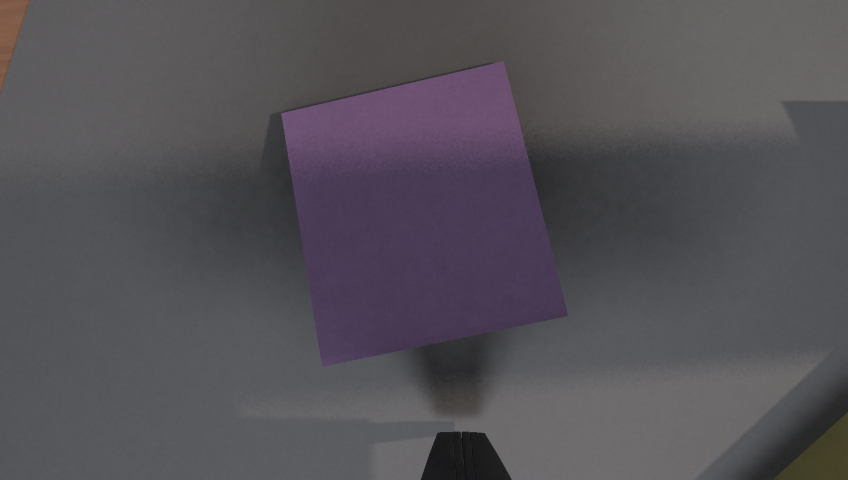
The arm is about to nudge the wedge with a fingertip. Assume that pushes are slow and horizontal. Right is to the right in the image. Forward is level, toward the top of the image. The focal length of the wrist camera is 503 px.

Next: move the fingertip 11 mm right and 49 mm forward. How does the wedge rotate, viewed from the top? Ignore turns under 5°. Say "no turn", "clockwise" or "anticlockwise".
anticlockwise

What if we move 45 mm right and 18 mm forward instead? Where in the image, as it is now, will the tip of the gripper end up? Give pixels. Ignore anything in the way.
(622, 379)
